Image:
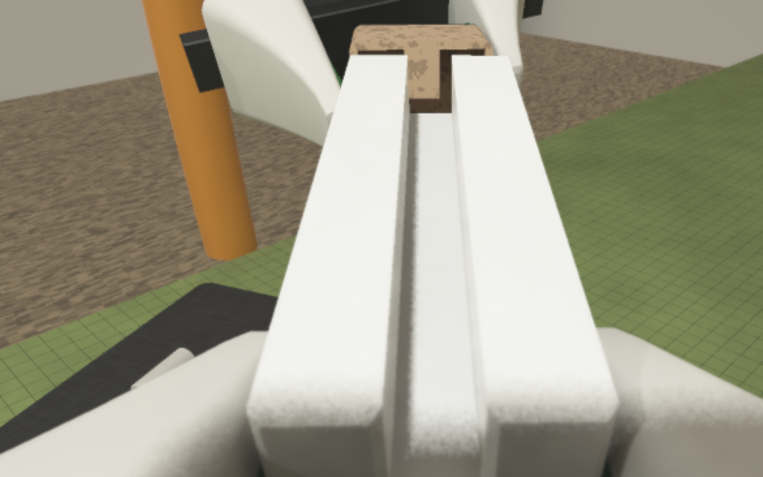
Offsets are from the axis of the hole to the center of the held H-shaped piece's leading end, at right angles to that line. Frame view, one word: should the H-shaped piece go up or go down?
down
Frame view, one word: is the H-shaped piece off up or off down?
up
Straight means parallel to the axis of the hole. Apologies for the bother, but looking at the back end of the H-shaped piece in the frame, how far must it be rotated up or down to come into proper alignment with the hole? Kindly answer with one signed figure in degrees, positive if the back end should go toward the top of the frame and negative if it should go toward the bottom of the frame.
+5°
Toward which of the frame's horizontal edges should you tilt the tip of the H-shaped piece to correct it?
Toward the bottom edge
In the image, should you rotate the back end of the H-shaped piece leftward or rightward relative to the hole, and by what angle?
Rightward, 3°
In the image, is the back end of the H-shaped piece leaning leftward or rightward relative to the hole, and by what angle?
Leftward, 3°
